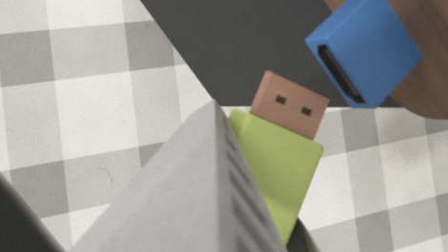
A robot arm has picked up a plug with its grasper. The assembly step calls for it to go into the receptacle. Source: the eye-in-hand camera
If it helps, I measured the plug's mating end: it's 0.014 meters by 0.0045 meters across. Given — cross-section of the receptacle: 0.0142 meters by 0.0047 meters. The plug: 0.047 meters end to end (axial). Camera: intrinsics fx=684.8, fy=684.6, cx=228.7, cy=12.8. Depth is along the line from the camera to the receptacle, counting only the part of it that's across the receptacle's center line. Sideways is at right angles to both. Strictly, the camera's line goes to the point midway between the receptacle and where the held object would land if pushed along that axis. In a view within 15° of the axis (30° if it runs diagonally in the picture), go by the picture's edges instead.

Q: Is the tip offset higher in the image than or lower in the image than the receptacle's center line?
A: higher

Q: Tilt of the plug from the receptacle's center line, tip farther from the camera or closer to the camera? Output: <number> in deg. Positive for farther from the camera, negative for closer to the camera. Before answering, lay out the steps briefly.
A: If it were straight, the plug would be seen about 64° from end-on
It's seen about 85° from end-on
Its rear end leans 85 - 64 = 21° farther from the camera, so its tip points closer to the camera
Final answer: -21

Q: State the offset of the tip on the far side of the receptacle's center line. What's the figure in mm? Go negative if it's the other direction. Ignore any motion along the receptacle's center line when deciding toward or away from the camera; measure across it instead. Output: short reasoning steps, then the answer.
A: Tip at (296, 83), receptacle at (339, 74)
Gap along the axis ≈ 5.1 mm
Pushed straight in, it lands at (312, 67)
Its miss has a component of 13.4 px farther from the camera
Scale that way ≈ 2.42 px/mm
Offset = 13.4 / 2.42 = 5.5 mm
Final answer: +5.5

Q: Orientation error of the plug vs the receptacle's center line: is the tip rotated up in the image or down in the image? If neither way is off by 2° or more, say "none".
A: up
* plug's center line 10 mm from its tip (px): (277, 131)
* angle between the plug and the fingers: 70°
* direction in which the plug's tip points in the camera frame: [0.39, -0.91, 0.14]
